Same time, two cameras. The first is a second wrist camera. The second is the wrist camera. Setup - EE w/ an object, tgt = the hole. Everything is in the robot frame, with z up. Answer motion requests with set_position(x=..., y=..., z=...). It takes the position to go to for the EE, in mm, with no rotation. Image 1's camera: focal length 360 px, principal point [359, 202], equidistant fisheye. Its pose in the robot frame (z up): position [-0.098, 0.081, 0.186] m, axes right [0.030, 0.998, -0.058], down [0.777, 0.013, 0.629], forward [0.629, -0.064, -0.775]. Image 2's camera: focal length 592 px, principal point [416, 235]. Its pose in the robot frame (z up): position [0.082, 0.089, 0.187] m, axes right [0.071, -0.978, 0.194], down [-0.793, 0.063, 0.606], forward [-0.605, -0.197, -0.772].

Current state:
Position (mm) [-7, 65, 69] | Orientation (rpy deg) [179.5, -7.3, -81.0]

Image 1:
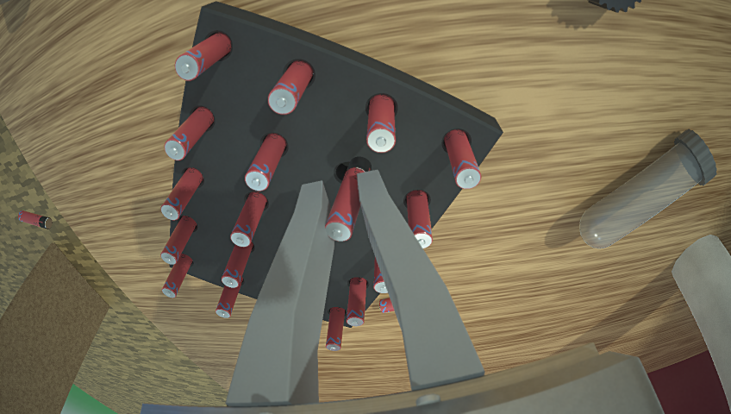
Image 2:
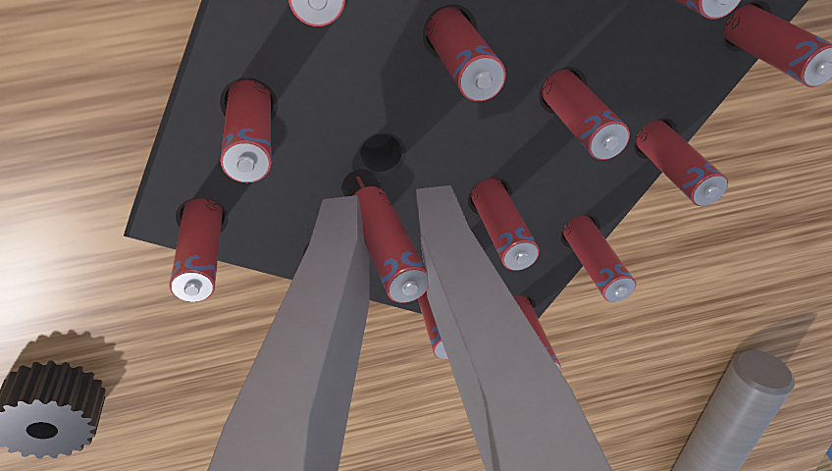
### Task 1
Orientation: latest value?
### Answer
[179.5, -7.3, -81.0]
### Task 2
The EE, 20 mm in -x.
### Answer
set_position(x=-27, y=65, z=69)
